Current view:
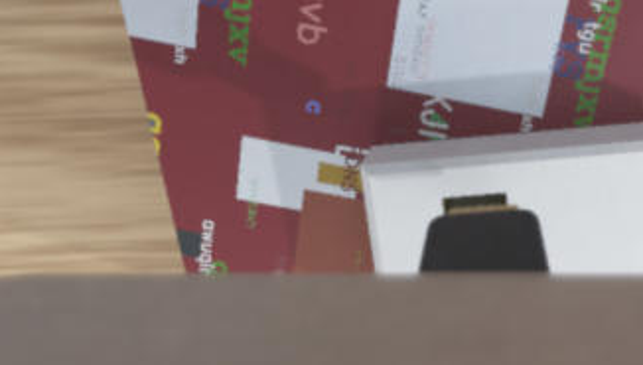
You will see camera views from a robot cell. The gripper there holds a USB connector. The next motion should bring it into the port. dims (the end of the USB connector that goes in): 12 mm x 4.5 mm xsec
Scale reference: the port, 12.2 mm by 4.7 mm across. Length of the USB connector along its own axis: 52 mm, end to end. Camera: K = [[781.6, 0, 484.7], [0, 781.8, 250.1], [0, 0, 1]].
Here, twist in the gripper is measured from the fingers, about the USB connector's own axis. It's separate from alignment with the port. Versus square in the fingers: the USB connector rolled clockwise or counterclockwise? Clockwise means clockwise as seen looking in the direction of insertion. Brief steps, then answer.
Across its tip, its midline runs from (450, 221) to (519, 215)
Square in the fingers, that would run from (450, 218) to (519, 218)
So it's rolled about 5° counterclockwise
=> Counterclockwise
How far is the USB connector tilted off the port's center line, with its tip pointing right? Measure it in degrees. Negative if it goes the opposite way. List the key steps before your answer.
Tip at (484, 218)
20 mm back along its center line: (484, 259)
If it were straight, that would be at (484, 259)
The difference has a component of 0.0 px right
At about 6.7 px/mm, that's 0.0 / 6.7 = 0.0 mm
Its tail end leans asin(0.0 / 20) = 0° that way
=> 0
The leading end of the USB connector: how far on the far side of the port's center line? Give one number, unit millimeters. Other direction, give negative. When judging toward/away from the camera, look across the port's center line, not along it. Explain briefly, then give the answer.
Tip at (484, 218), port at (475, 206)
Gap along the axis ≈ 10.3 mm
Pushed straight in, it lands at (484, 201)
Its miss has a component of 5.7 px towards the camera
Scale that way ≈ 5.16 px/mm
Offset = 5.7 / 5.16 = 1.1 mm
=> -1.1
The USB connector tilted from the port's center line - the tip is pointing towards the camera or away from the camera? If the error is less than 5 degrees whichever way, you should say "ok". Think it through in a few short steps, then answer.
Tip at (484, 218)
20 mm back along its center line: (484, 259)
If it were straight, that would be at (484, 259)
The difference has a component of 0.0 px away from the camera
At about 6.26 px/mm, that's 0.0 / 6.26 = 0.0 mm
Its tail end leans asin(0.0 / 20) = 0° that way
=> ok
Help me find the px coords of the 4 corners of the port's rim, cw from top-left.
(441, 197), (507, 191), (509, 216), (443, 221)
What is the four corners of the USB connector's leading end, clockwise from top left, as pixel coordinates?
(449, 208), (518, 203), (520, 227), (451, 233)
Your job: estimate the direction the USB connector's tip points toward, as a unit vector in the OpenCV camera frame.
[0.00, -0.35, 0.94]
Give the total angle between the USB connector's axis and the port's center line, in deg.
0
